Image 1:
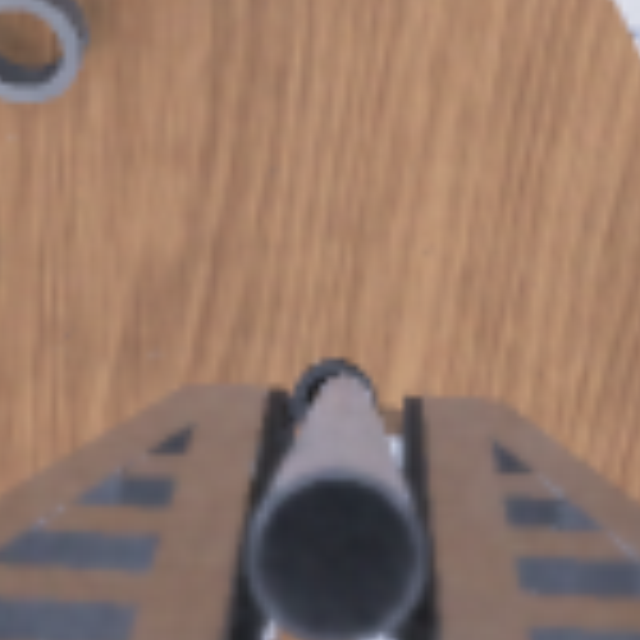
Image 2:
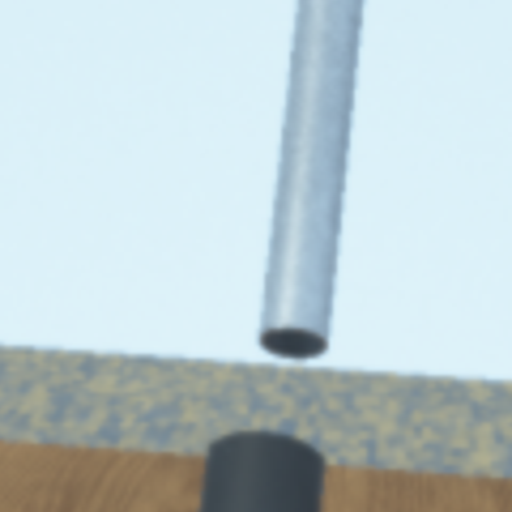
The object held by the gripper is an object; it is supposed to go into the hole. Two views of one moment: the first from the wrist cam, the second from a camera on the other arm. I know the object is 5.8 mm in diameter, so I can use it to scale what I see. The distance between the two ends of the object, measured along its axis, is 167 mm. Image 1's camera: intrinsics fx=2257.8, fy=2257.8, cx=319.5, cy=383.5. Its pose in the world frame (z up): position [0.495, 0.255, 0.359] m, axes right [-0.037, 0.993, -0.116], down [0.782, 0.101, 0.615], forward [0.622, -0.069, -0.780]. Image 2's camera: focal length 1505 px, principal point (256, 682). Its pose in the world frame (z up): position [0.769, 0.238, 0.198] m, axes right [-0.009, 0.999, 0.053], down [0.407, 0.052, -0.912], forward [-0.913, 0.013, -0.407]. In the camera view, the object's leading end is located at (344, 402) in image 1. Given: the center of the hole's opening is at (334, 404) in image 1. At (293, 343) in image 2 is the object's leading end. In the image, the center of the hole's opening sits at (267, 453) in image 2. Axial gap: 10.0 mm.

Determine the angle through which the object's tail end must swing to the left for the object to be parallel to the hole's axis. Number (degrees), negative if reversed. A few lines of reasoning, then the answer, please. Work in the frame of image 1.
Leading end at (344, 402)
50 mm back along its center line: (343, 420)
If it were straight, that would be at (347, 418)
The difference has a component of 3.8 px to the left
At about 11.92 px/mm, that's 3.8 / 11.92 = 0.3 mm
Its tail end leans asin(0.3 / 50) = 0° that way
So: 0
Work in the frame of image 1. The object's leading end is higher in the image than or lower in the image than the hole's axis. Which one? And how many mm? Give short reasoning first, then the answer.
Leading end at (344, 402), hole at (334, 404)
Gap along the axis ≈ 10.0 mm
Pushed straight in, it lands at (344, 400)
Its miss has a component of 3.8 px toward the top of the picture
Scale that way ≈ 9.05 px/mm
Offset = 3.8 / 9.05 = 0.4 mm
So: higher, 0.4 mm
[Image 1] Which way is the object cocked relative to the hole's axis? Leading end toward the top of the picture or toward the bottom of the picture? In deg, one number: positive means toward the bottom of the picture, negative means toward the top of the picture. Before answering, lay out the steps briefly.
Leading end at (344, 402)
50 mm back along its center line: (343, 420)
If it were straight, that would be at (347, 418)
The difference has a component of 1.6 px toward the bottom of the picture
At about 11.91 px/mm, that's 1.6 / 11.91 = 0.1 mm
Its tail end leans asin(0.1 / 50) = 0° that way
So: 0
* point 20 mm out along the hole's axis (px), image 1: (334, 409)
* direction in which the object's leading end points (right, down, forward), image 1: [0.01, -0.02, 1.00]
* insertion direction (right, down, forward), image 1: [0.01, -0.02, 1.00]
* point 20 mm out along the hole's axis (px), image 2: (293, 229)
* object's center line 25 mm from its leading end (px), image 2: (322, 76)
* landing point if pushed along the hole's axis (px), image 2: (280, 457)
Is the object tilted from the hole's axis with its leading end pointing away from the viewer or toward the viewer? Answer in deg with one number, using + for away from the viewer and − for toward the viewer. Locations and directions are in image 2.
0
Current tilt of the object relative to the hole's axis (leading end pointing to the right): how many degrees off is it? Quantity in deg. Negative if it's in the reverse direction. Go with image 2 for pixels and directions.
0
